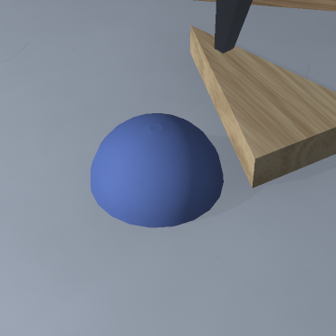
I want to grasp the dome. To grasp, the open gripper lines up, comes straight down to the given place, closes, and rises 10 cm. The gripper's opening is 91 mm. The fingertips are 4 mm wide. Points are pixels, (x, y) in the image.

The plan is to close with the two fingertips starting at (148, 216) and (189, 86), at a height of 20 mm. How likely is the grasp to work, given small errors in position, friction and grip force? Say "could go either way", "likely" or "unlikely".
could go either way
